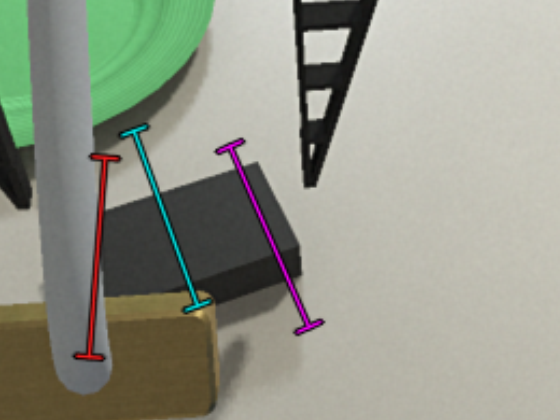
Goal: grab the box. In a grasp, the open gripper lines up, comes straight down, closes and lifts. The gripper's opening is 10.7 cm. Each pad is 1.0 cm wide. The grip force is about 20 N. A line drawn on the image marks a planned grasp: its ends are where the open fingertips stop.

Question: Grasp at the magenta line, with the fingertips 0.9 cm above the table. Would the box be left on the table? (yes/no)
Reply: no
